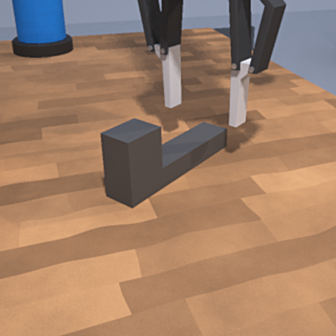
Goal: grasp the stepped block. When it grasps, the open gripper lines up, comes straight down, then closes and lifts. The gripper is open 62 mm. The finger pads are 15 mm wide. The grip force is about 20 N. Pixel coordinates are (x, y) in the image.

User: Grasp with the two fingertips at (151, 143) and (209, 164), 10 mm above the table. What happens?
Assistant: It's held firmly, and lifts cleanly.
